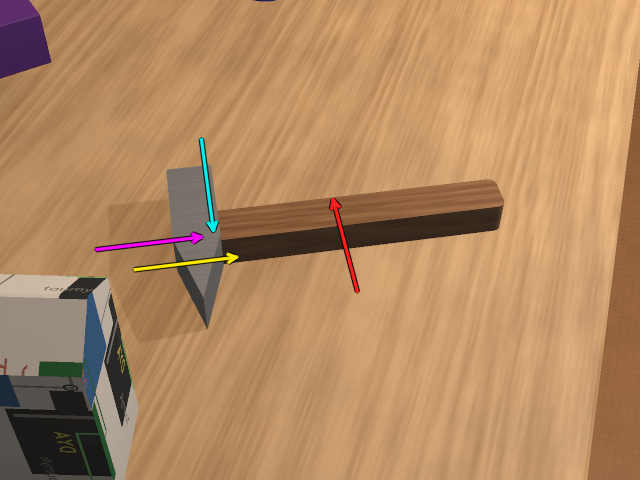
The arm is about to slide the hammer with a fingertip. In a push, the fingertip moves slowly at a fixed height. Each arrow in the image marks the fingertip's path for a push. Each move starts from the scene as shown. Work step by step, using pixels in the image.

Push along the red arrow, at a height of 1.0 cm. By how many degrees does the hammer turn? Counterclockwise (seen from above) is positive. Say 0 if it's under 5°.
Center of mass: (212, 230)
Path: (357, 291) to (333, 200)
Looking along the push, its line passes 7.5 cm right of the center of mass.
Pushing on the right turns it counterclockwise.
Answer: 30

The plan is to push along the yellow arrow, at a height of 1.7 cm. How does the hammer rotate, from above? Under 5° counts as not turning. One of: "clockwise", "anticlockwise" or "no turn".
Center of mass: (212, 230)
Path: (134, 269) to (236, 257)
Looking along the push, its line passes 2.7 cm right of the center of mass.
Pushing on the right turns it counterclockwise.
Answer: anticlockwise
